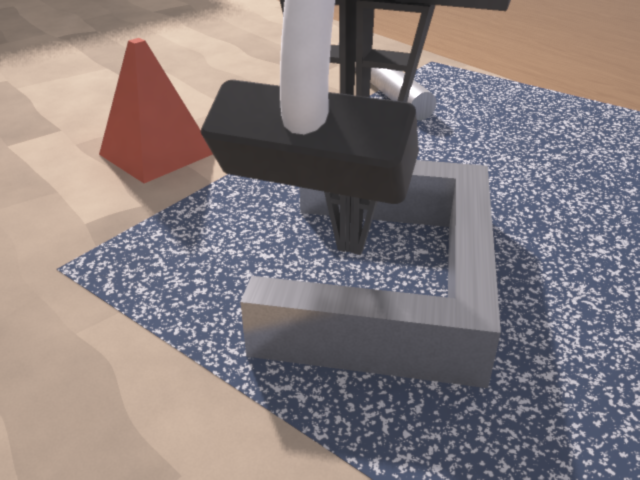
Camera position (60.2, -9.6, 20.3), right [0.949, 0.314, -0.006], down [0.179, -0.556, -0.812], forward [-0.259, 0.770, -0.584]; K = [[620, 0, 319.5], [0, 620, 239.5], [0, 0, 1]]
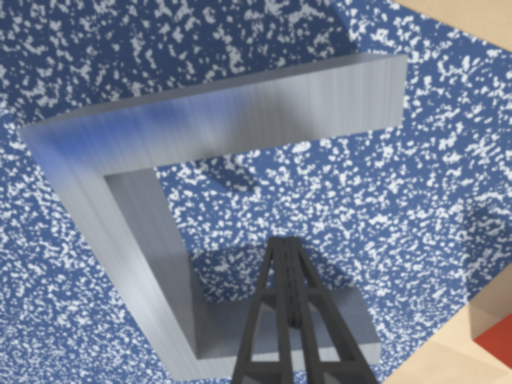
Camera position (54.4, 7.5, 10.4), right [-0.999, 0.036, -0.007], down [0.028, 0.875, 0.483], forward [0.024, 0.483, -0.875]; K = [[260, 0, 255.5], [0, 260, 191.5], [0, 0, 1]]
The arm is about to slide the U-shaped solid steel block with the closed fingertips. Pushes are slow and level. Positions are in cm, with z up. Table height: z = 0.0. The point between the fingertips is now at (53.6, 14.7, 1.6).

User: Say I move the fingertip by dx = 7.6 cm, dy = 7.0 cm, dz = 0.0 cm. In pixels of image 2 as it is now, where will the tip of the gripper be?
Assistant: (145, 340)

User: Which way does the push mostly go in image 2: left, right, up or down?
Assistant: left

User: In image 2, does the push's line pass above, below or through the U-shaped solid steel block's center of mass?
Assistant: Below it

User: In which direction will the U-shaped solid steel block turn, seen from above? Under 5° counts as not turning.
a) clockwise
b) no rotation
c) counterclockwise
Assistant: a

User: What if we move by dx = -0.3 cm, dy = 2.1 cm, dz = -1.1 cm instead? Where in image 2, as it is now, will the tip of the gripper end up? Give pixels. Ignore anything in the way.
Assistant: (287, 258)

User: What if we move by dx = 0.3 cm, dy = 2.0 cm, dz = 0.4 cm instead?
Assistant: (277, 281)

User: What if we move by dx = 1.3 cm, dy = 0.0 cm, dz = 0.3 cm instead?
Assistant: (252, 246)

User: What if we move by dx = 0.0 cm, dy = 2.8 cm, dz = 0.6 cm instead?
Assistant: (283, 296)
